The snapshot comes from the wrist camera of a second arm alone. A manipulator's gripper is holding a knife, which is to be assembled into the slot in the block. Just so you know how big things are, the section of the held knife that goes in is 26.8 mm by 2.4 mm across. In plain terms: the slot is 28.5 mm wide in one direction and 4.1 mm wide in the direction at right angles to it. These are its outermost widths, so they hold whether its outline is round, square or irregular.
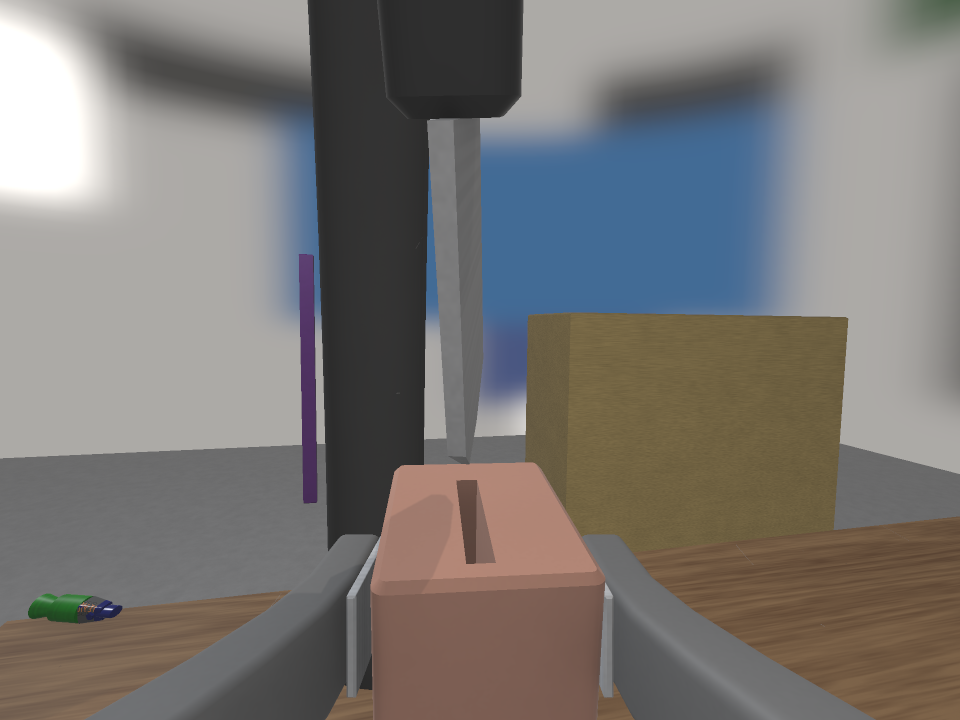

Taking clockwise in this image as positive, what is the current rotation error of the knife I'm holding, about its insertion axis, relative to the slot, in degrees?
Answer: +11°

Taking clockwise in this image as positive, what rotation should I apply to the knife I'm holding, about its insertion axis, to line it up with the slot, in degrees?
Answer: -11°

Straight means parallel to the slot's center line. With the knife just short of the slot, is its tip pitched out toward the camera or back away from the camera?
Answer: Back away from the camera

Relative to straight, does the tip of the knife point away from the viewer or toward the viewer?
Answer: away

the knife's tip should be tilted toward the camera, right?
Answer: yes

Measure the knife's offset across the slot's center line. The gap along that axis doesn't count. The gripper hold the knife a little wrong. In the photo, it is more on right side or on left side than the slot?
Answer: Left side

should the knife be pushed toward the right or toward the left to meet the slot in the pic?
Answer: toward the right

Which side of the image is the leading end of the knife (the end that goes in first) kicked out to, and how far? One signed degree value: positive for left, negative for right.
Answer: -2°

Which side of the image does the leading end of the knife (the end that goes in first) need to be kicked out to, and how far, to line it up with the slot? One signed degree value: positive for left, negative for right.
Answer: 2°

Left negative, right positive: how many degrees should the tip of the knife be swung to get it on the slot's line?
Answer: -2°
